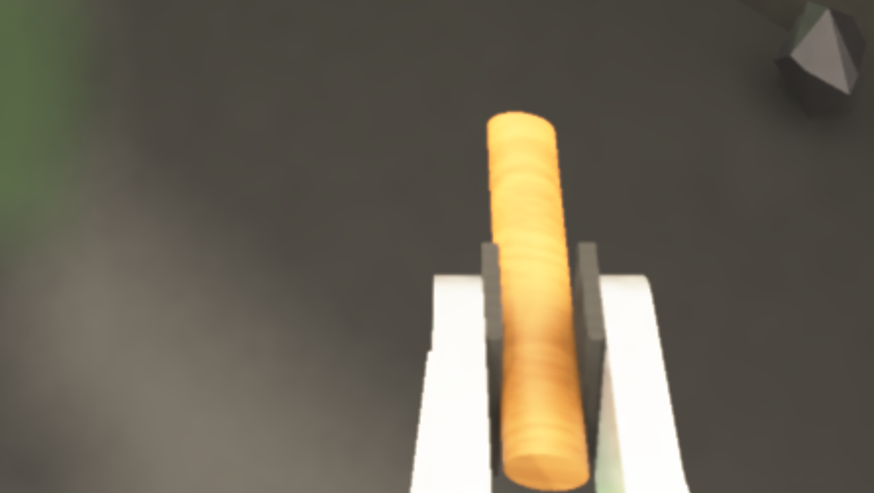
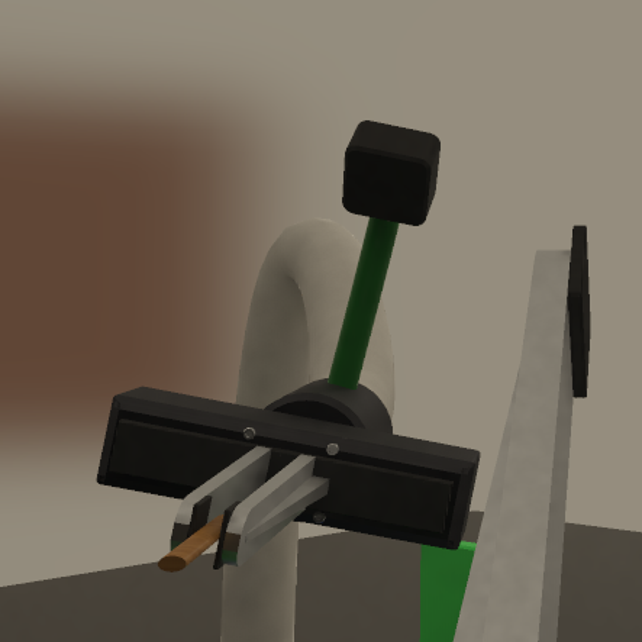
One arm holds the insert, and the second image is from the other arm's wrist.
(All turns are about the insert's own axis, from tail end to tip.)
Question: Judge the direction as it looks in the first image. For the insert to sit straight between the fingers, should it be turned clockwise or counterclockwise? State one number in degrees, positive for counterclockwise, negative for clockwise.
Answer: 11
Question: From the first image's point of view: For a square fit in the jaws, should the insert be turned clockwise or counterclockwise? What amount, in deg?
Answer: 11 deg counterclockwise
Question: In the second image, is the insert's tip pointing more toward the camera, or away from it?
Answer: toward
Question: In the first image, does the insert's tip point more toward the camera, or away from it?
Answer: away
